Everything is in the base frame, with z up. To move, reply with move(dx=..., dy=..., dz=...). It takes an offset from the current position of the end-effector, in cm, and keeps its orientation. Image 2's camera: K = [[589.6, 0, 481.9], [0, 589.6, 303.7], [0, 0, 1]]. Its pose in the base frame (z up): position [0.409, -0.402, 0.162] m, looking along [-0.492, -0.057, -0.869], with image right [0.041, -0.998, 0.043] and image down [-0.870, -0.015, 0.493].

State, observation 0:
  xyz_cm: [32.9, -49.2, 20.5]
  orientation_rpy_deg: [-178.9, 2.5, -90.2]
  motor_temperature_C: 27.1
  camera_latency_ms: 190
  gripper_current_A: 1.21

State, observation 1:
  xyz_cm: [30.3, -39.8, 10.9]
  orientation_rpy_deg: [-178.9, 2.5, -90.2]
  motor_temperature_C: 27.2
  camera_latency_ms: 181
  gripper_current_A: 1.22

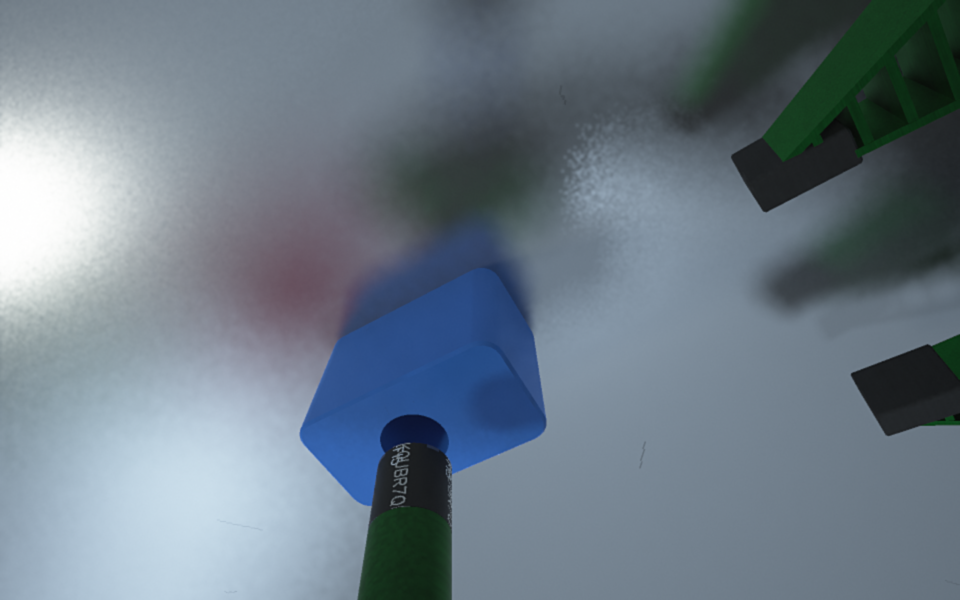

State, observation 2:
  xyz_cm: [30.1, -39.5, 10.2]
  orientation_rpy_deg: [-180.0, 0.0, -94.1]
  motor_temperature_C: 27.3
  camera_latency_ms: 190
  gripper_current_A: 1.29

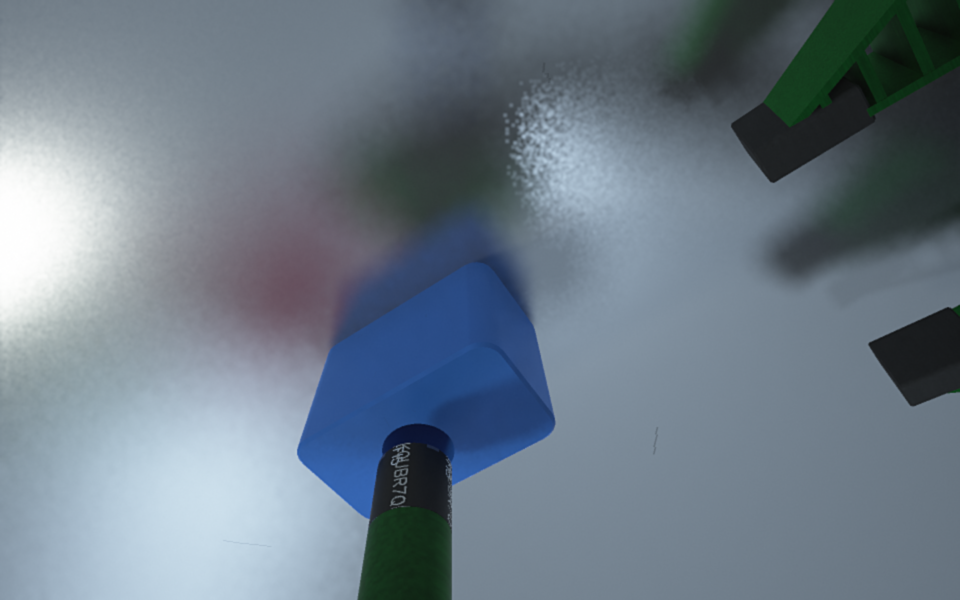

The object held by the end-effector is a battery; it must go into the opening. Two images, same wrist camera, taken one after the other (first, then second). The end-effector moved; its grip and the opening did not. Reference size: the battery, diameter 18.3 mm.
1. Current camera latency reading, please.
190 ms

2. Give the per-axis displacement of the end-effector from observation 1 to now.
[-0.2, 0.3, -0.7]

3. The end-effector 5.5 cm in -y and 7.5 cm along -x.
move(dx=-7.5, dy=-5.5, dz=0.0)

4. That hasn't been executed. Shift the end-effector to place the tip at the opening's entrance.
move(dx=-0.4, dy=0.0, dz=-1.0)
